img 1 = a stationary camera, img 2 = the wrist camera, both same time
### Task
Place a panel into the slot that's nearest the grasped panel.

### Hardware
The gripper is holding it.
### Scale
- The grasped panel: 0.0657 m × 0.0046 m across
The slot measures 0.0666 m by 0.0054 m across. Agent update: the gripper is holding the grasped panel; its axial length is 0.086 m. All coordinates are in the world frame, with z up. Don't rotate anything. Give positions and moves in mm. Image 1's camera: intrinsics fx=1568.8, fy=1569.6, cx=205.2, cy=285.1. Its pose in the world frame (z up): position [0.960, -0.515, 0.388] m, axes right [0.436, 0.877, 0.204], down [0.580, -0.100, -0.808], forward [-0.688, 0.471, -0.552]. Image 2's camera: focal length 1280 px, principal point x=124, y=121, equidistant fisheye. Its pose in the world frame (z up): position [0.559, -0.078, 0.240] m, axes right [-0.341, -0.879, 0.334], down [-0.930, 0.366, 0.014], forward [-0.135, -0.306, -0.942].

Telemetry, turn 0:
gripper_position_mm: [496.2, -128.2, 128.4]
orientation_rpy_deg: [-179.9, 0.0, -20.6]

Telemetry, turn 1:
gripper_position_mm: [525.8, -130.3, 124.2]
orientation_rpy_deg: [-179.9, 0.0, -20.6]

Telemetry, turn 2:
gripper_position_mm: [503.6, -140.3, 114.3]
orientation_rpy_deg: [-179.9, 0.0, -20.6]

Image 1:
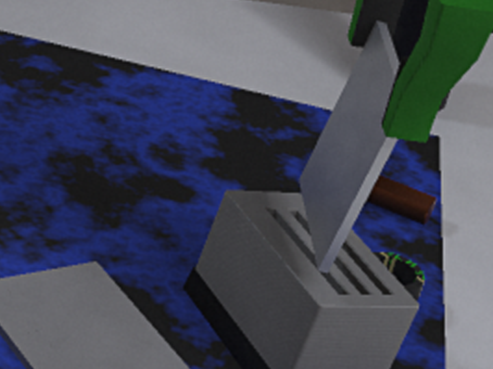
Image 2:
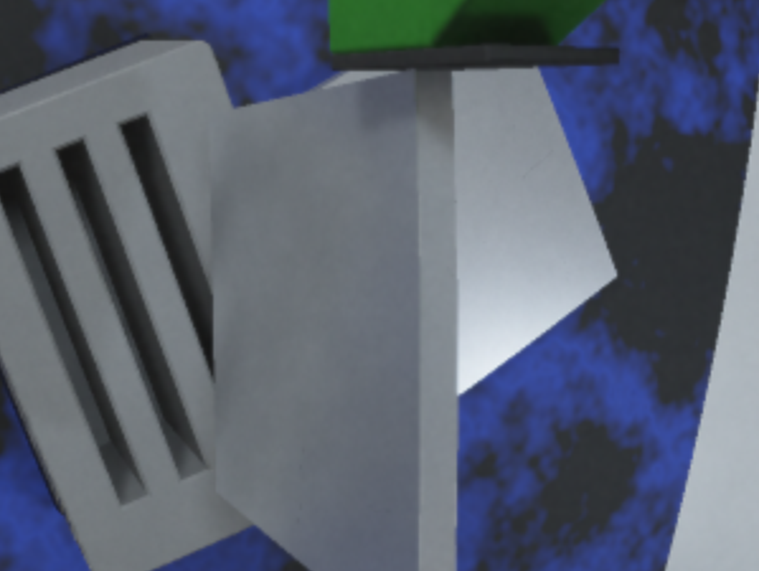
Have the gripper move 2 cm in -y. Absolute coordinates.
[503.6, -160.3, 114.3]

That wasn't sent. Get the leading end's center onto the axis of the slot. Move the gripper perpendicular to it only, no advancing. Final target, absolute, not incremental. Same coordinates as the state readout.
[504.3, -138.7, 114.1]

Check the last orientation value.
[-179.9, 0.0, -20.6]

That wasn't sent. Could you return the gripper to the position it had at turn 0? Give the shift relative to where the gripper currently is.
[-7.4, 12.1, 14.1]
